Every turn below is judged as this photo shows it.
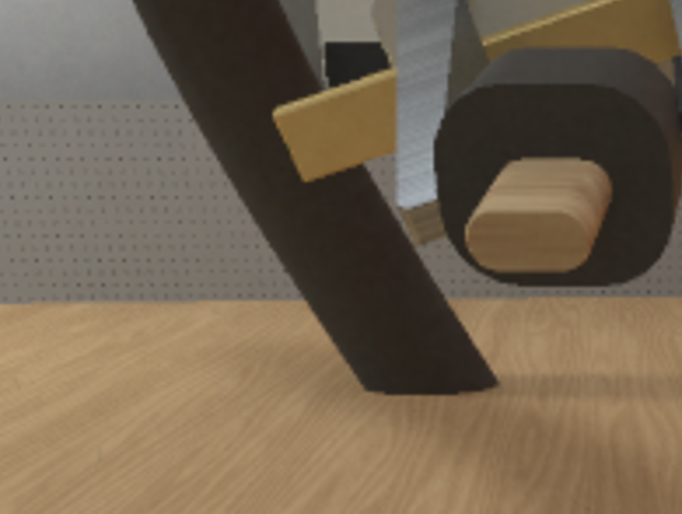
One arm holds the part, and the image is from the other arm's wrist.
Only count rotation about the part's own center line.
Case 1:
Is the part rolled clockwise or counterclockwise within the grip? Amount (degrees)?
17° clockwise
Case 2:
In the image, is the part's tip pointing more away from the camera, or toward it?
Toward
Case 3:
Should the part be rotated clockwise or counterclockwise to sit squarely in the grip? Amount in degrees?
17° counterclockwise
